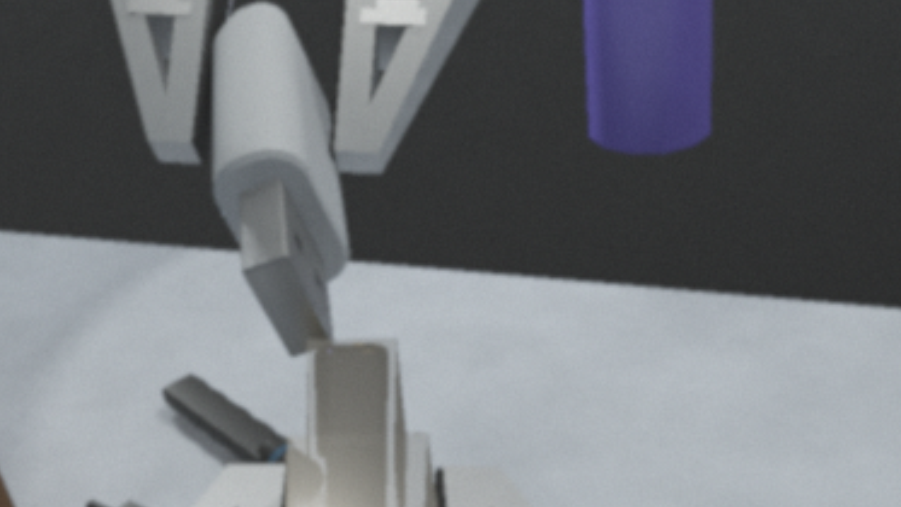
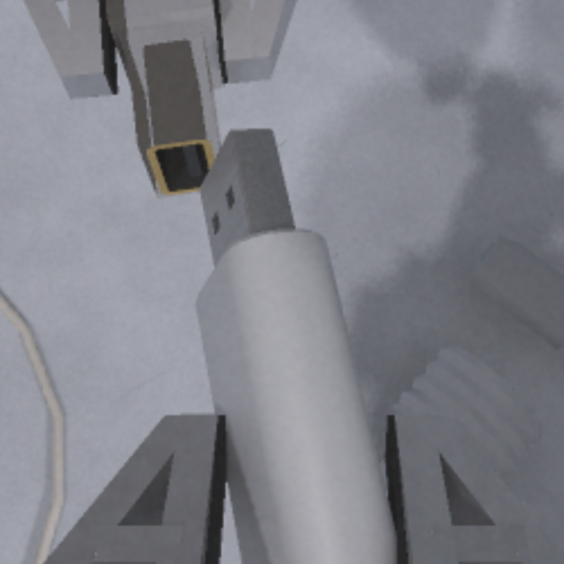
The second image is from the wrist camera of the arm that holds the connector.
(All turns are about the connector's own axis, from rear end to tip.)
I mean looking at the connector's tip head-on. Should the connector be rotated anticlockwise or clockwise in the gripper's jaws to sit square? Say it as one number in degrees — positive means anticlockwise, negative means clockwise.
-19

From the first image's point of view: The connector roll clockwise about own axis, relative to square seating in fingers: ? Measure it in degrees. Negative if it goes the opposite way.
-19

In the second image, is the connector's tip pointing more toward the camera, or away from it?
away
